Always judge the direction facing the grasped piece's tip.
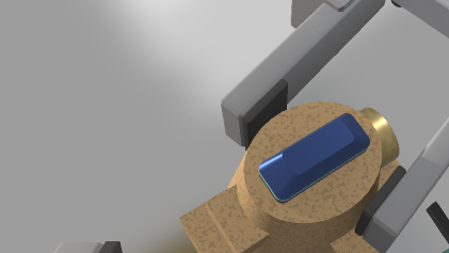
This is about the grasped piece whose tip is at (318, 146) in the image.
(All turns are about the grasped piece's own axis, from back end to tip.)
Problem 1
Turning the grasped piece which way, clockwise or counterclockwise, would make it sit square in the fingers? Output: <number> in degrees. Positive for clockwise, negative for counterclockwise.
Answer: -16
